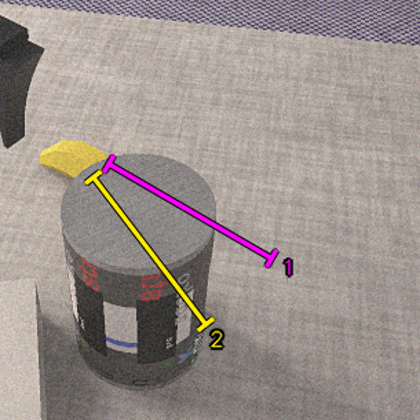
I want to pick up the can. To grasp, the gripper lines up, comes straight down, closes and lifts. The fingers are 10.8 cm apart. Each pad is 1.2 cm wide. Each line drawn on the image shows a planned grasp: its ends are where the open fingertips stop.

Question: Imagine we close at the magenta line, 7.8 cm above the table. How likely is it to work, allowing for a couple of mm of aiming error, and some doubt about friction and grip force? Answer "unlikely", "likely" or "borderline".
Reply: unlikely
